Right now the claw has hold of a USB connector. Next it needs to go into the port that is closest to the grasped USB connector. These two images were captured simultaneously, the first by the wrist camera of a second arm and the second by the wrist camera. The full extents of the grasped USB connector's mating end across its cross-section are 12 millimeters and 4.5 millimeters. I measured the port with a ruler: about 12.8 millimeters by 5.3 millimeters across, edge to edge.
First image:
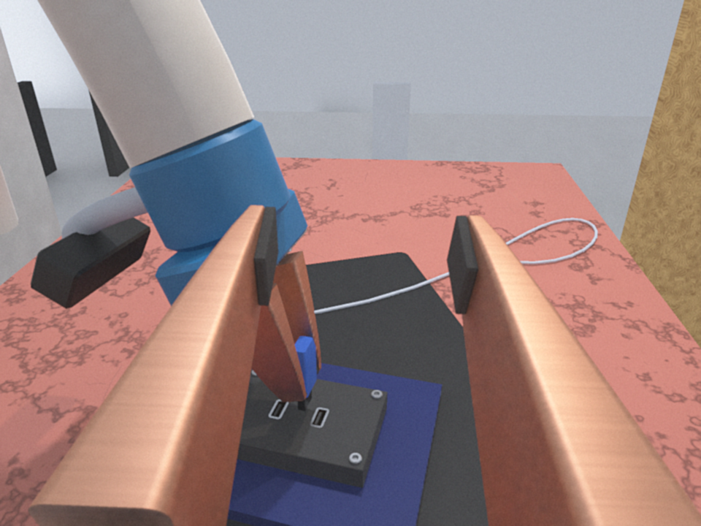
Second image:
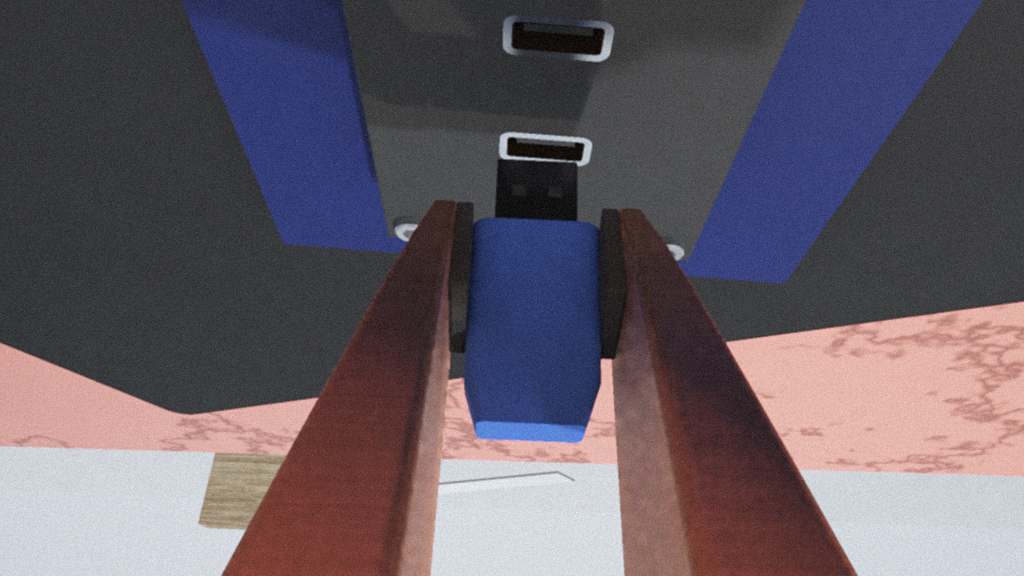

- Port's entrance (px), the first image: (319, 417)
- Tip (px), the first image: (305, 403)
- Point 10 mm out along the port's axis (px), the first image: (319, 404)
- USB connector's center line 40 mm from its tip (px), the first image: (302, 346)
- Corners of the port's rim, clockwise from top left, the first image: (318, 408), (327, 410), (320, 426), (311, 424)
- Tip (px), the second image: (536, 168)
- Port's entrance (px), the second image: (545, 149)
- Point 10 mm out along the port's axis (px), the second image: (541, 199)
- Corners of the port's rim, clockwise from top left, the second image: (507, 136), (585, 142), (581, 161), (506, 155)
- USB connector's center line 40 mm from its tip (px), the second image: (530, 420)
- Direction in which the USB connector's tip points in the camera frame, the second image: [0.03, -0.89, 0.46]
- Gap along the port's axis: 0.97 cm
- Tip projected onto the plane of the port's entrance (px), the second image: (540, 117)
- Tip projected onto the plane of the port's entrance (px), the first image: (305, 416)

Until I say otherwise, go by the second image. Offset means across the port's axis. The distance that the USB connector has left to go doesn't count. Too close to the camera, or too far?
Too close.

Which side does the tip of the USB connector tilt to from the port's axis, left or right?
Left

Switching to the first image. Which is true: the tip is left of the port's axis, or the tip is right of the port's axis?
Left

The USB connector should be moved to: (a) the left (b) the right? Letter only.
b
